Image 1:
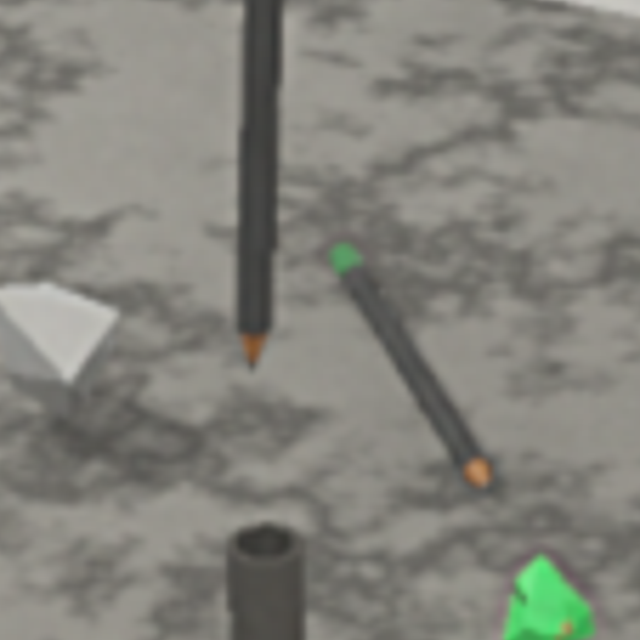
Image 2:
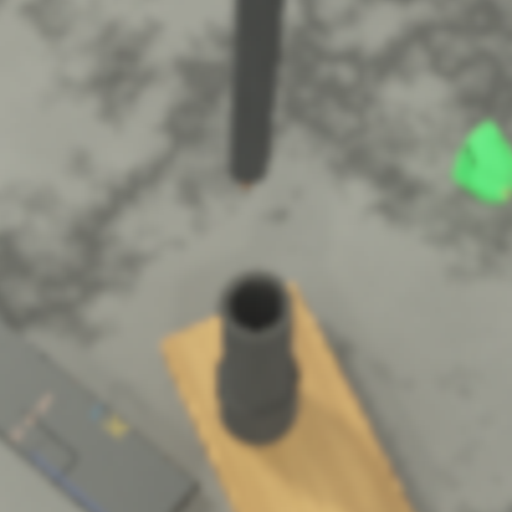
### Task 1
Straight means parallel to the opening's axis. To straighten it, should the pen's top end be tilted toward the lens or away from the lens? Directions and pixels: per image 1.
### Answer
Away from the lens, 2 degrees.
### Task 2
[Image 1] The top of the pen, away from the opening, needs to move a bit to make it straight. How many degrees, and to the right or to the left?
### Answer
3° to the left
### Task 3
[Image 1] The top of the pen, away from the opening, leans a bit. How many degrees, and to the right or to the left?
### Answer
3° to the right
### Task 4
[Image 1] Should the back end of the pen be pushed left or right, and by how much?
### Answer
Left, 3°
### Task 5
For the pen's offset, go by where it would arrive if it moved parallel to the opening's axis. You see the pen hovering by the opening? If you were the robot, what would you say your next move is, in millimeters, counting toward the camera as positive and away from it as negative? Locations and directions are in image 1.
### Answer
+7.3 mm
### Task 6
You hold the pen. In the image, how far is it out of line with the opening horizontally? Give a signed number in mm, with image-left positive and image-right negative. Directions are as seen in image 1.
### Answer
+1.7 mm
